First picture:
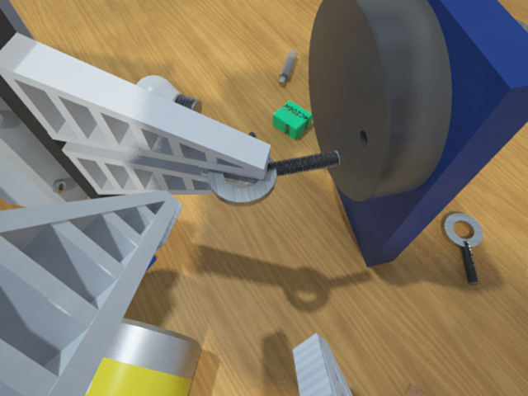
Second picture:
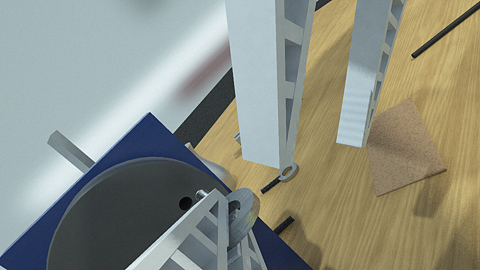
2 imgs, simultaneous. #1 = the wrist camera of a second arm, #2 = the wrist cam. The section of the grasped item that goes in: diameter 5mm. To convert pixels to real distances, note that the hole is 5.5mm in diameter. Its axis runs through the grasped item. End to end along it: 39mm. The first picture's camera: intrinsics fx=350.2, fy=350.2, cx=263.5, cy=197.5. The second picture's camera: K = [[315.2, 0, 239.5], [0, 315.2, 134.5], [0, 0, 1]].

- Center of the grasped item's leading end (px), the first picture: (337, 158)
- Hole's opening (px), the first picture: (363, 138)
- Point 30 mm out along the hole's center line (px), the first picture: (272, 156)
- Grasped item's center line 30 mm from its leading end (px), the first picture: (240, 175)
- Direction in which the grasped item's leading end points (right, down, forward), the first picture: [0.98, -0.18, 0.10]
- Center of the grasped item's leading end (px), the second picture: (202, 195)
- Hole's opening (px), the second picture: (186, 203)
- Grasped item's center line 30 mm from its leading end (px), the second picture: (229, 220)
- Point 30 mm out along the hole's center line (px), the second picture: (207, 227)
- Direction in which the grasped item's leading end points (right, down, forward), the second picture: [-0.36, -0.05, 0.93]
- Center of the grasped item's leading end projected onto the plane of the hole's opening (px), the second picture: (194, 189)
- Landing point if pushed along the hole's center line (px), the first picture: (371, 151)

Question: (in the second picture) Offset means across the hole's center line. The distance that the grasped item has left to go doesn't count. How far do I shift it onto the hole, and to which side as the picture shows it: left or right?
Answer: 3 mm to the left

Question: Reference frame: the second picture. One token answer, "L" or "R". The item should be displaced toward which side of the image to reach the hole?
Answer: L

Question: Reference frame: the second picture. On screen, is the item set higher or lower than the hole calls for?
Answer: higher

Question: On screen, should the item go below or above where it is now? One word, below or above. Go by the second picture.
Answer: below
